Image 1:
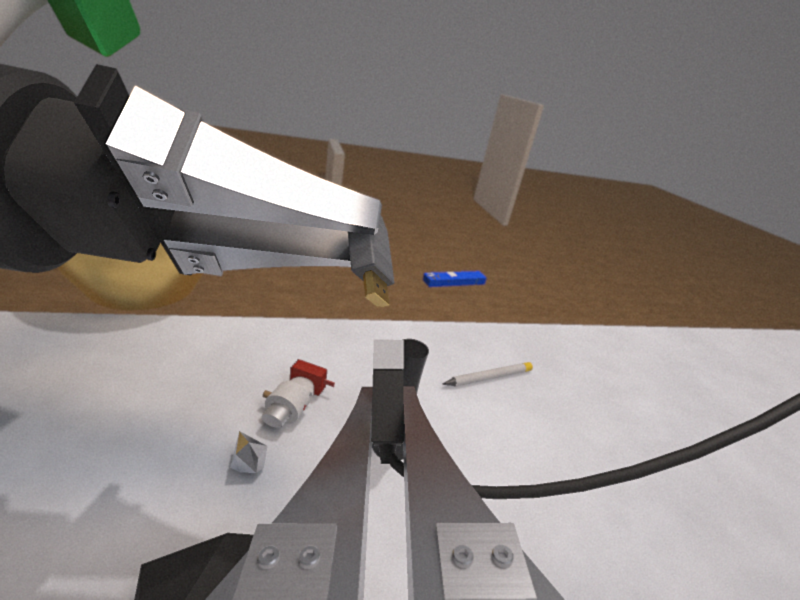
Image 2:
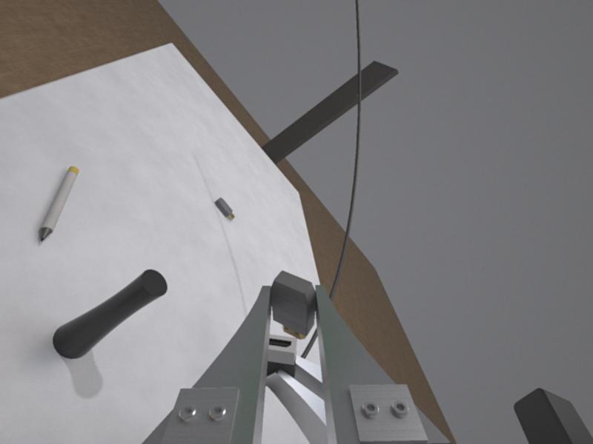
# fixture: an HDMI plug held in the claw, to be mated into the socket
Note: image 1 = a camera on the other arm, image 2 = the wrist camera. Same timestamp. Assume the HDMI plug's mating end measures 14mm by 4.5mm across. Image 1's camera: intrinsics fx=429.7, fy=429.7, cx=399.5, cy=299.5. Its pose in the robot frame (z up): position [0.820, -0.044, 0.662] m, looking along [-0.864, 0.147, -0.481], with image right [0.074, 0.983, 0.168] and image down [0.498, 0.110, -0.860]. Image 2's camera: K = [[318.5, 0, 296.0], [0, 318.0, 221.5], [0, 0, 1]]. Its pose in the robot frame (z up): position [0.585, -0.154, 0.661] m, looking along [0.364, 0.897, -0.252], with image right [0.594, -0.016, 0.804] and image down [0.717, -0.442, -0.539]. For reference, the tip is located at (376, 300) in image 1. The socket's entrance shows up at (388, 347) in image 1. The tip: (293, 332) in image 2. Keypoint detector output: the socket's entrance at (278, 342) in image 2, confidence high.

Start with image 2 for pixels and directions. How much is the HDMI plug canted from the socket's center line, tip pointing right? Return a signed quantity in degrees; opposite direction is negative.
2.7

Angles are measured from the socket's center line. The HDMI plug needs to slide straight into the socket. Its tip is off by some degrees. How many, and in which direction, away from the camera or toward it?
7.0 degrees, away from the camera.

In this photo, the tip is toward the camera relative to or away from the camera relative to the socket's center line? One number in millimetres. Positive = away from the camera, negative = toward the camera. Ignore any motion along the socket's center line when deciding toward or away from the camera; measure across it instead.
-5.6

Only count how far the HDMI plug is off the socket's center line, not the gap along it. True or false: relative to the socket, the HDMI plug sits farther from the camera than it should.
False

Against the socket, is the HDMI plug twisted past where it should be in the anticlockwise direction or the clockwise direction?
clockwise
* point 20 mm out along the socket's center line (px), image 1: (389, 296)
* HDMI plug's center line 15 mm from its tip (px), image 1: (372, 263)
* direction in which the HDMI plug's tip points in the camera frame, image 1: [0.13, 0.91, -0.39]
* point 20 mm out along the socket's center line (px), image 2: (279, 316)
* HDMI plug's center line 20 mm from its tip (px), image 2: (293, 307)
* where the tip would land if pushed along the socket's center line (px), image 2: (292, 351)
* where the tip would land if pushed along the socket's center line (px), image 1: (375, 340)
